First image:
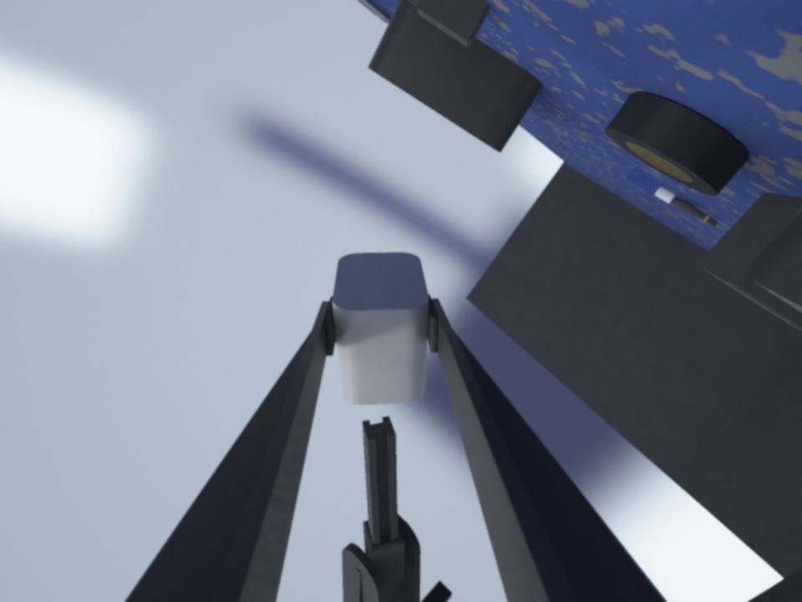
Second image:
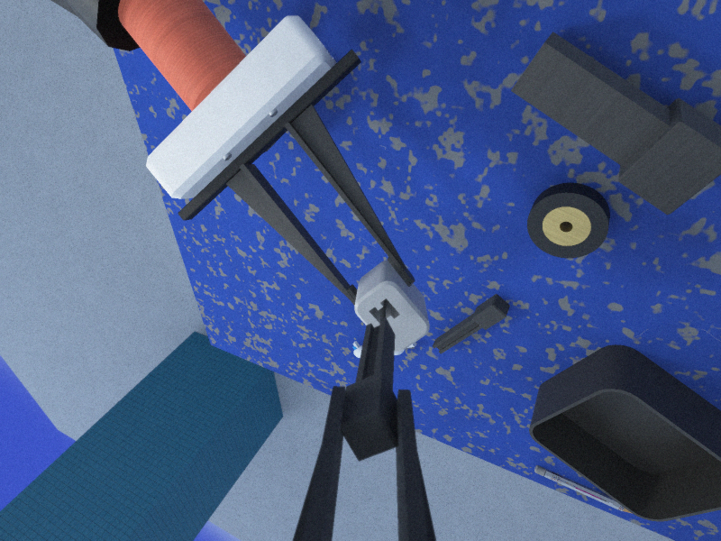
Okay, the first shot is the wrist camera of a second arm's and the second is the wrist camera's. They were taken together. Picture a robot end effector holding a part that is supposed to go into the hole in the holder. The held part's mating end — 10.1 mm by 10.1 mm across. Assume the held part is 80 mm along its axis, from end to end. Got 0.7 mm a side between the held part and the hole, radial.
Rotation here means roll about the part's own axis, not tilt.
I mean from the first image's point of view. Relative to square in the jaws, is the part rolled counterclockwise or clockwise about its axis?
Clockwise

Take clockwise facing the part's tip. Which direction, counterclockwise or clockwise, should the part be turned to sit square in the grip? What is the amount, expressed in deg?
29° counterclockwise

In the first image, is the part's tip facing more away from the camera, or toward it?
Toward

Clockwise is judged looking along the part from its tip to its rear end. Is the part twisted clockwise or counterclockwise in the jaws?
Clockwise

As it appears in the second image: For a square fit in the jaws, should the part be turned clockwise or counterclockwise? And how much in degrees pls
29° clockwise
